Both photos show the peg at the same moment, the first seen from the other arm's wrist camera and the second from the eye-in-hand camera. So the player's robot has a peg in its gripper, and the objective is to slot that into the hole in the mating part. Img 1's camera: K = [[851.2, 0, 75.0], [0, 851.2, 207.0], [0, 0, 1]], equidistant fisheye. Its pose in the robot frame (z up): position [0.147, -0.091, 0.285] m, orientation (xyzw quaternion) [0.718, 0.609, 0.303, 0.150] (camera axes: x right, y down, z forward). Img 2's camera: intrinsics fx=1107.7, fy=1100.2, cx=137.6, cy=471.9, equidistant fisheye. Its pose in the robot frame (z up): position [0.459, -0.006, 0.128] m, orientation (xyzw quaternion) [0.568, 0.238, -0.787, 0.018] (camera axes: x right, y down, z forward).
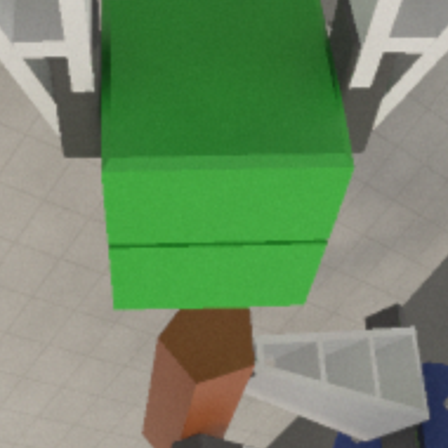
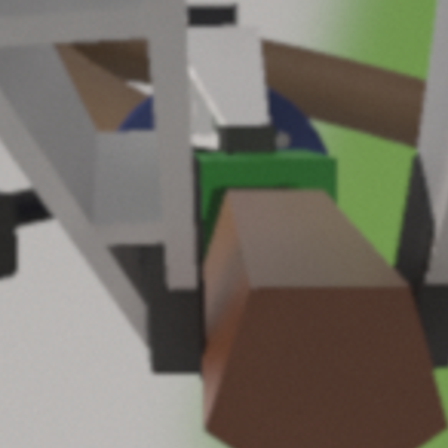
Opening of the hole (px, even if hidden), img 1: [205, 228]
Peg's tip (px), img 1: [210, 337]
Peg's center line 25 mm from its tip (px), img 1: [198, 377]
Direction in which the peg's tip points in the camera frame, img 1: [-0.02, -0.56, -0.83]
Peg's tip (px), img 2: [275, 254]
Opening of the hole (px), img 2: [257, 243]
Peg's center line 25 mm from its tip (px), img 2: [289, 288]
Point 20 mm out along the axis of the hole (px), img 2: [268, 256]
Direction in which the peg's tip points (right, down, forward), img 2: [0.05, -0.37, 0.93]
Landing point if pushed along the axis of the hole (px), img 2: [247, 224]
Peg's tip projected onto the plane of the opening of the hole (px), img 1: [226, 236]
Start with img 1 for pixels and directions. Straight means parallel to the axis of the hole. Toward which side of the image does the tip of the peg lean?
Right
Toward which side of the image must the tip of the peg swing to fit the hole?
Left
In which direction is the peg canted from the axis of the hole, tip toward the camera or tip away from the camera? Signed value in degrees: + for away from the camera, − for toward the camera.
3
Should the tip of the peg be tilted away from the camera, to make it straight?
No
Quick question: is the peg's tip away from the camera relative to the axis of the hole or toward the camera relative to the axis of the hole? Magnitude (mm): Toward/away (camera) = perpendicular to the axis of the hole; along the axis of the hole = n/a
1 mm toward
